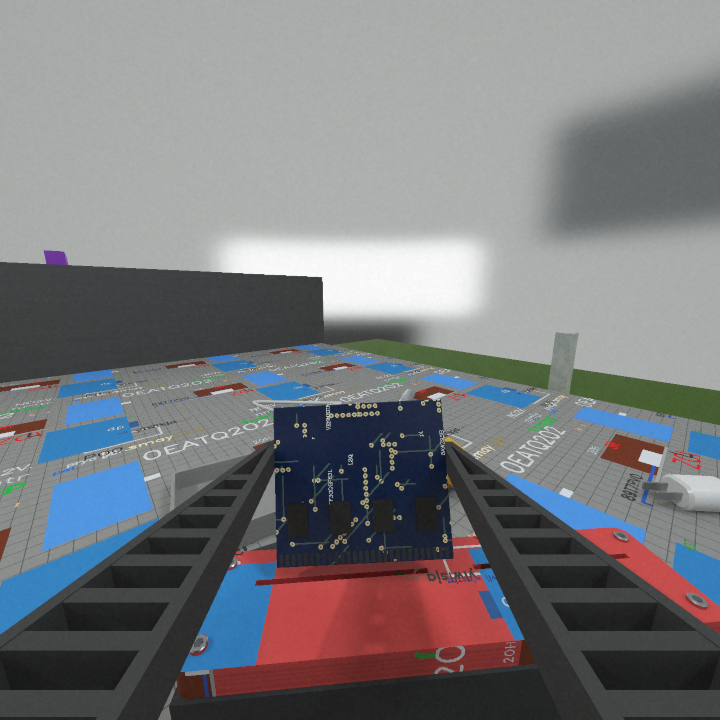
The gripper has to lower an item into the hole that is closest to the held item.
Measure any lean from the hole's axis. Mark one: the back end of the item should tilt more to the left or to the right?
right
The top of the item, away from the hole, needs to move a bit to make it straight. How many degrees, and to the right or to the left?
2.6° to the right
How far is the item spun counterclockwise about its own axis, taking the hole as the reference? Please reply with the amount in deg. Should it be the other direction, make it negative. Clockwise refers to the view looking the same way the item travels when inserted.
-4.6
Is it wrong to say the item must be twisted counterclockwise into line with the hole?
No
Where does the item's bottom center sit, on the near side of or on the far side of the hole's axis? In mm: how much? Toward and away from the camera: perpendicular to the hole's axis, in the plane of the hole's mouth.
near side, 1.3 mm
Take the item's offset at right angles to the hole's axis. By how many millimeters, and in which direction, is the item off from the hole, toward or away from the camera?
1.3 mm toward the camera
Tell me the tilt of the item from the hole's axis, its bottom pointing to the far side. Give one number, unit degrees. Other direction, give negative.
-18.2
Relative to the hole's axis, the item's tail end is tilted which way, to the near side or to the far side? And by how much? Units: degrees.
far side, 18.2°
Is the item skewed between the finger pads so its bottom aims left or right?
right
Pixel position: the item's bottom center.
[365, 562]
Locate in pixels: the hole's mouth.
[343, 576]
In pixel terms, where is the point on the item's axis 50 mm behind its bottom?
[357, 407]
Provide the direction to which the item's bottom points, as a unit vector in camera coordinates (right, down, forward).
[0.05, 0.99, -0.10]
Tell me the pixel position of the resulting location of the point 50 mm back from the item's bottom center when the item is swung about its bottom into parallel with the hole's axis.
[365, 419]
